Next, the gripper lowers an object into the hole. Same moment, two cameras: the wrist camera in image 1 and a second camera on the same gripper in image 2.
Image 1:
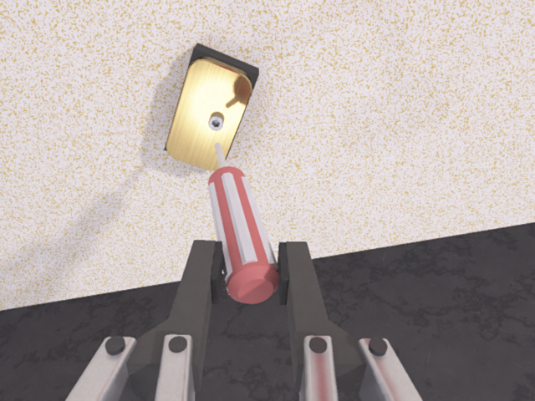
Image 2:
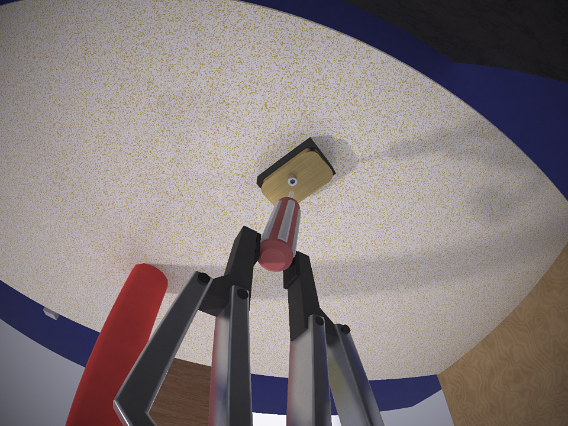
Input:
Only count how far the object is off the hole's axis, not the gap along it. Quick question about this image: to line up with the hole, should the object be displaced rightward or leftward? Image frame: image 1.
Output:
It should be displaced leftward.
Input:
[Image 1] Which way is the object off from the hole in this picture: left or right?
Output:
right
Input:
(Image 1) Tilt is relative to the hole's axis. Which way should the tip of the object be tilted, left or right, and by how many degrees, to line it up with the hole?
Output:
Right, 12.4 degrees
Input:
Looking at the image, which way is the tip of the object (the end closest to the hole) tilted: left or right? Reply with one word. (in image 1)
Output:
left
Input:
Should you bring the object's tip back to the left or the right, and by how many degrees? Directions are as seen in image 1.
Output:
The right, 12.4°
